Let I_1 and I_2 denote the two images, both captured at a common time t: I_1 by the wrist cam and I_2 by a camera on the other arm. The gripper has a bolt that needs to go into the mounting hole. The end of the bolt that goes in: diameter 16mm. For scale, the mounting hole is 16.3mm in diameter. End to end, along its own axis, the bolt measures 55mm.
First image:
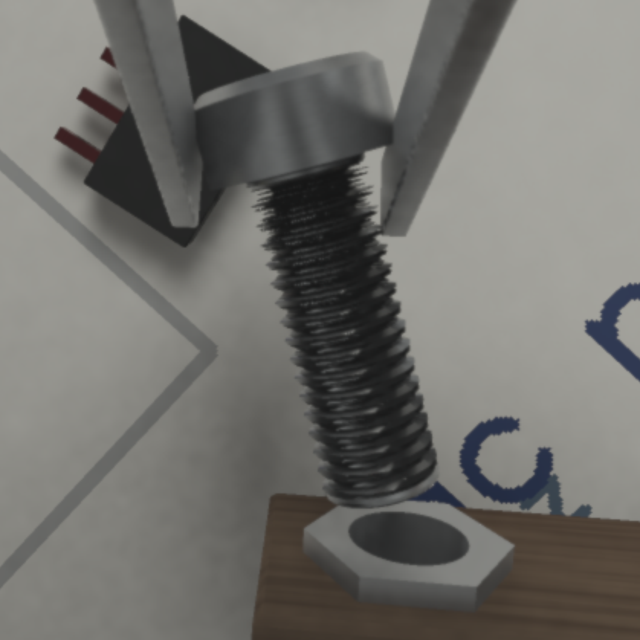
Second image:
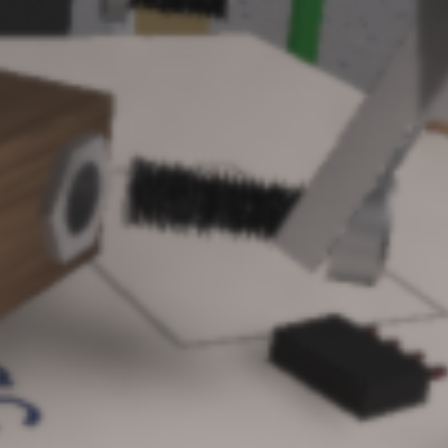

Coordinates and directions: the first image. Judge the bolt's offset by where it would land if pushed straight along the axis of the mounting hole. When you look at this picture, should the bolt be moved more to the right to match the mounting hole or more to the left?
right

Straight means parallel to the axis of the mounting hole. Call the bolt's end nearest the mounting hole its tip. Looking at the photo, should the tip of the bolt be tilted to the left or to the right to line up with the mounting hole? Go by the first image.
To the left.

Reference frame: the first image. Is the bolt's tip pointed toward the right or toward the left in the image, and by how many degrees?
Toward the right, 17°

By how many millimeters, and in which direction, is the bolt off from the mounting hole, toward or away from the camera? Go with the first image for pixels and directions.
3.1 mm toward the camera

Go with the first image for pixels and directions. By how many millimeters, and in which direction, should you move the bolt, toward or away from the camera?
3.1 mm away from the camera
